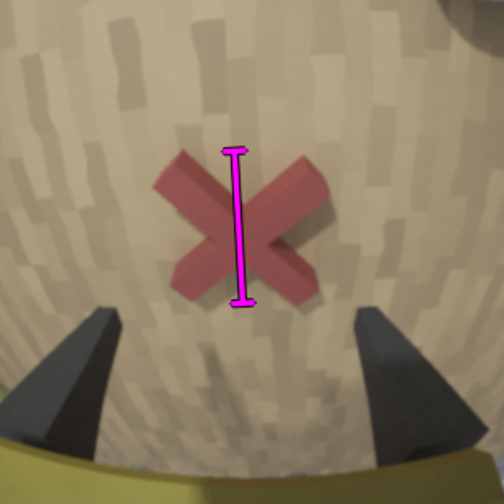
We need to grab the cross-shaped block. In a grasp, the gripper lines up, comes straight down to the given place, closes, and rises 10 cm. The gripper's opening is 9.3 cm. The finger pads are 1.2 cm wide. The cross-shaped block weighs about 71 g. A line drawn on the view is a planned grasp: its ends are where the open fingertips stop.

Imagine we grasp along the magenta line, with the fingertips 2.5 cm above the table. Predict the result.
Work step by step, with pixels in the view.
Open fingertips: (234, 151) and (242, 303)
Way in: clear.
Between the pads: nothing. They close 0.2 cm short of it.
Answer: The fingers miss it, and close on air.
